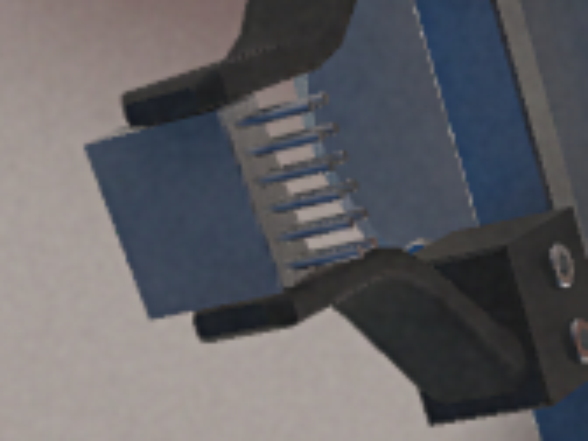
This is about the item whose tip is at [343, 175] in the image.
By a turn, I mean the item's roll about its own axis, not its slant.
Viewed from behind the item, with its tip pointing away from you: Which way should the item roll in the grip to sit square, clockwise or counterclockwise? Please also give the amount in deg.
3 degrees counterclockwise
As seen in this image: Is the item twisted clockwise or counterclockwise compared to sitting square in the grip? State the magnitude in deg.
3 degrees counterclockwise
